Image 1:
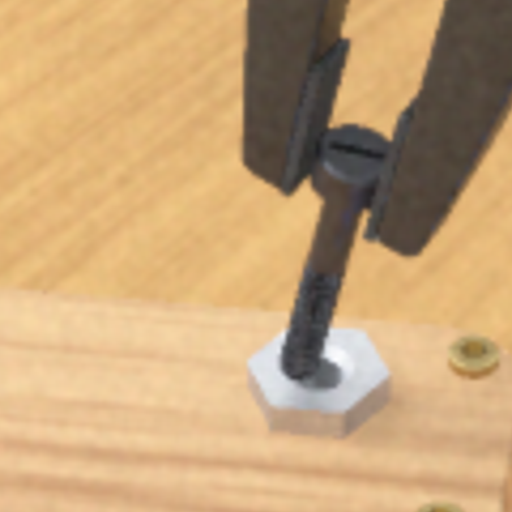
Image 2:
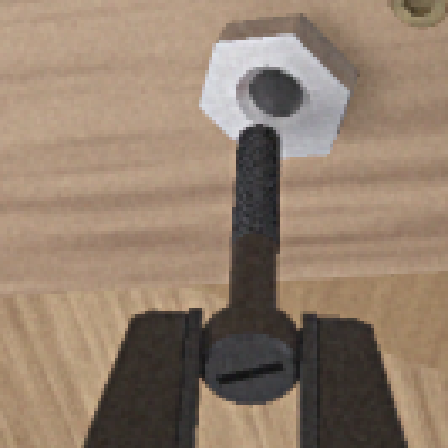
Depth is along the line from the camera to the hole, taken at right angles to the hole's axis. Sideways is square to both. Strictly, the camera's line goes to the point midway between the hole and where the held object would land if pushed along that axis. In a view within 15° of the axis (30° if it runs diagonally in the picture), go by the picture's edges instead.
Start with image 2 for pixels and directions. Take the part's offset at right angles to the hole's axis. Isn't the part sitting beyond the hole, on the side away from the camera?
Yes
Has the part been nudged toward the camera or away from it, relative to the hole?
Away from it
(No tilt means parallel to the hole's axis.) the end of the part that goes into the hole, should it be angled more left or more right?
right
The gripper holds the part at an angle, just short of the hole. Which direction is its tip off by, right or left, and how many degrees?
Left, 14 degrees
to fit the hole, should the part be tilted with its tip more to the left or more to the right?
right
